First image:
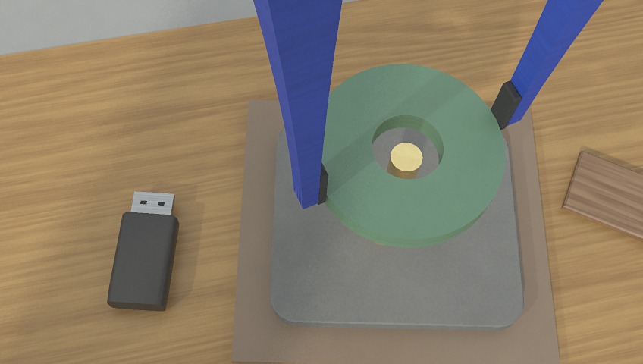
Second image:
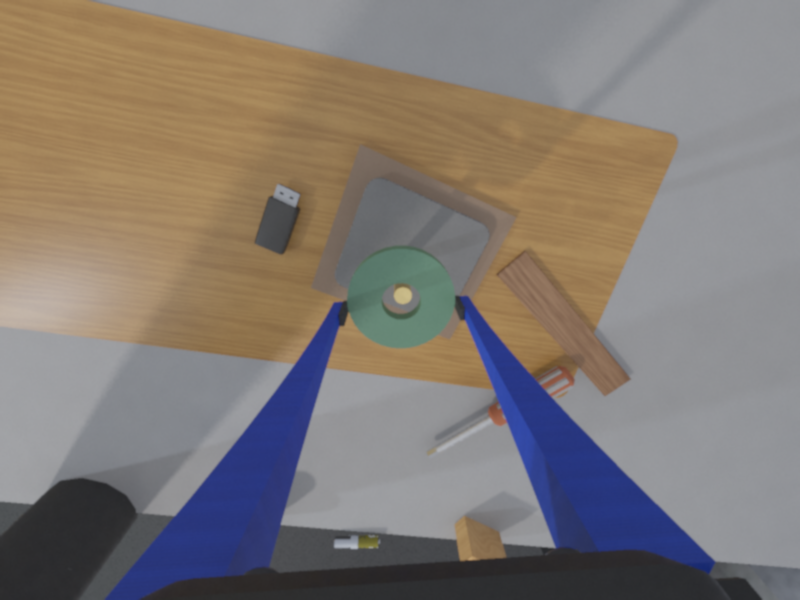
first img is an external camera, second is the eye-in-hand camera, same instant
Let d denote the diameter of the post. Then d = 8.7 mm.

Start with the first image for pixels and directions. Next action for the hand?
It's lined up and straight, so push it straight on.
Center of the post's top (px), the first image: (406, 156)
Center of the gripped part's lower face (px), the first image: (404, 158)
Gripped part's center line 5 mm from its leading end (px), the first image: (406, 149)
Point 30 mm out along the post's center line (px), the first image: (424, 99)
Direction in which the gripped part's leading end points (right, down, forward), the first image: [-0.03, 0.41, 0.91]
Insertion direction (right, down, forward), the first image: [-0.03, 0.41, 0.91]
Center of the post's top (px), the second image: (402, 295)
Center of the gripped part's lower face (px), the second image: (401, 296)
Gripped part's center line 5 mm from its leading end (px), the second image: (401, 300)
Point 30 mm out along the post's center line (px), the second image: (404, 323)
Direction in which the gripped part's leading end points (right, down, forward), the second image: [-0.04, -0.39, 0.92]
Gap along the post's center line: 0.2 mm
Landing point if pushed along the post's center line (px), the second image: (401, 296)
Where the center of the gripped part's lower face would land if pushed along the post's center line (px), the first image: (403, 158)

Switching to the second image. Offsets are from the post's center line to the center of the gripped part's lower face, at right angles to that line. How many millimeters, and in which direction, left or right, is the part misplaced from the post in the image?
0.9 mm, left

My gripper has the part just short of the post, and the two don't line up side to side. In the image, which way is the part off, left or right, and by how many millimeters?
Left, 0.9 mm
